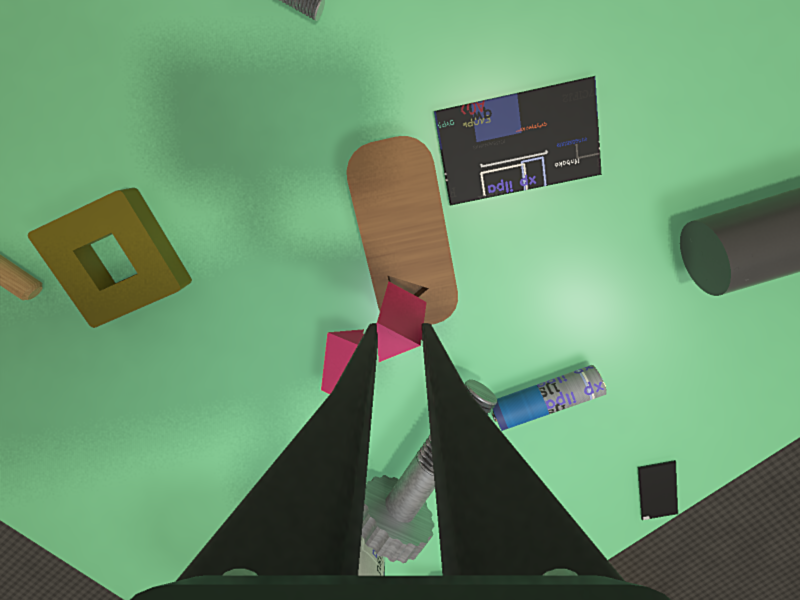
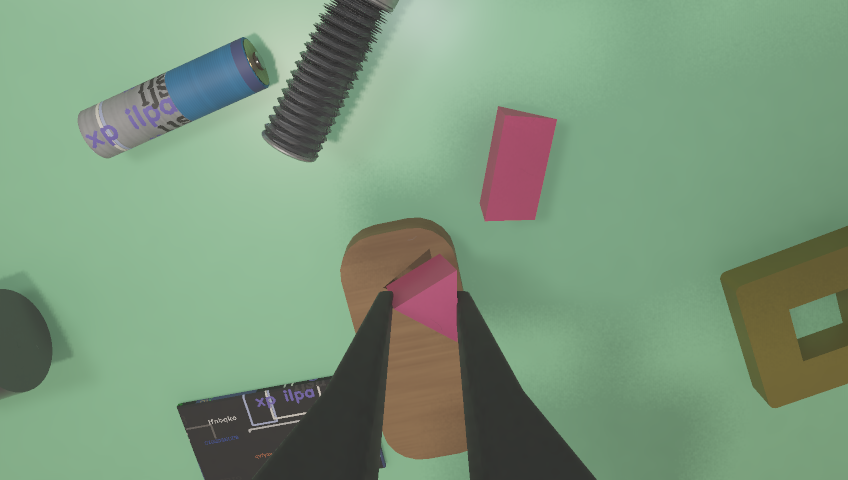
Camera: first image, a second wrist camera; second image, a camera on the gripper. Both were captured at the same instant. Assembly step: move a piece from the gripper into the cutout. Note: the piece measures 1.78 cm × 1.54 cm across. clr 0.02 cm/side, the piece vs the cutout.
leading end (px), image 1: [401, 300]
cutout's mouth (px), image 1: [404, 293]
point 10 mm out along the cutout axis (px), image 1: [404, 301]
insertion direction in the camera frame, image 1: [0.00, -0.31, 0.95]
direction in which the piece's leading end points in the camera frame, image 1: [0.12, -0.50, 0.86]
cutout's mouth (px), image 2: [418, 280]
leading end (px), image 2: [422, 285]
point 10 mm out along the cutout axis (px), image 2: [417, 294]
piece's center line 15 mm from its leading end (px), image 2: [428, 295]
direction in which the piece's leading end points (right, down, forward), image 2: [-0.12, -0.12, 0.99]
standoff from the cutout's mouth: 0.0059 m
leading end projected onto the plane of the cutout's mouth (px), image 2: [422, 277]
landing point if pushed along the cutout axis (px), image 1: [401, 296]

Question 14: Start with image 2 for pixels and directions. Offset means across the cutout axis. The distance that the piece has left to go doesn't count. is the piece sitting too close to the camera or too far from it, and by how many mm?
too close to the camera, 1.2 mm

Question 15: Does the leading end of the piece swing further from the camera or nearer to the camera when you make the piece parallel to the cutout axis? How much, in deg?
12° nearer

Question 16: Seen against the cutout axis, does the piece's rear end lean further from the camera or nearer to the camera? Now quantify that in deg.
12° nearer

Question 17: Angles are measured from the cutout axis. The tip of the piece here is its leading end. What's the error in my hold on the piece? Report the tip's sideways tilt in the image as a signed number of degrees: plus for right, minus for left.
-7°

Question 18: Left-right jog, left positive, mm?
1.2 mm

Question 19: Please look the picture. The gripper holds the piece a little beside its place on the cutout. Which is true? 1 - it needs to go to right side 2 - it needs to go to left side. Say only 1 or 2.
2

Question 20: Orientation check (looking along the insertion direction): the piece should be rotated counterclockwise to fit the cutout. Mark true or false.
True

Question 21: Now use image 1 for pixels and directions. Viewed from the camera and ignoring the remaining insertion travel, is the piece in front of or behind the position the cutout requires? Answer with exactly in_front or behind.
behind

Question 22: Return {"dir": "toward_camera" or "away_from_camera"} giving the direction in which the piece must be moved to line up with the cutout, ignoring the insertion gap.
{"dir": "toward_camera"}
